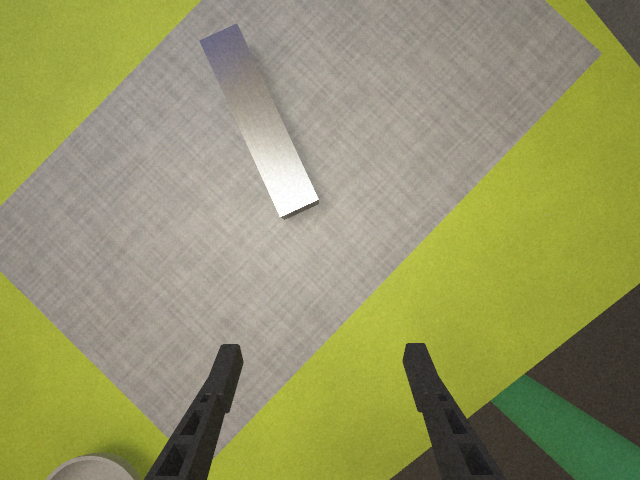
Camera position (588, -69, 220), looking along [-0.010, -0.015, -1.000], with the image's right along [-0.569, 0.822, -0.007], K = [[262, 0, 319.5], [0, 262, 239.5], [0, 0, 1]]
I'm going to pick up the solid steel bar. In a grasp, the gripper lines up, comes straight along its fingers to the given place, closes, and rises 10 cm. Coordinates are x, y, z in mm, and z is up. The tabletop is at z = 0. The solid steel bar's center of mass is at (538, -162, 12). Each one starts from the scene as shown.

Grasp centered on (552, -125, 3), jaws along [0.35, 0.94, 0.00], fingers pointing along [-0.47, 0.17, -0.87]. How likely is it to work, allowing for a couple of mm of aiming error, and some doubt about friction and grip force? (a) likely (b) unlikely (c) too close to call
b

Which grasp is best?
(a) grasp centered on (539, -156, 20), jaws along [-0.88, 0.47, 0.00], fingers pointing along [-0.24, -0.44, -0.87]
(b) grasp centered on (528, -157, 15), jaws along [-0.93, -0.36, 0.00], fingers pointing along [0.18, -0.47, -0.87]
(a)

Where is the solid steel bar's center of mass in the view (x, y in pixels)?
(261, 126)

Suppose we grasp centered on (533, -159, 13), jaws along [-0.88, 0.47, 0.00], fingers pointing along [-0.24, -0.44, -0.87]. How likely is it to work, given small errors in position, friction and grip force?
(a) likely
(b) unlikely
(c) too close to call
a
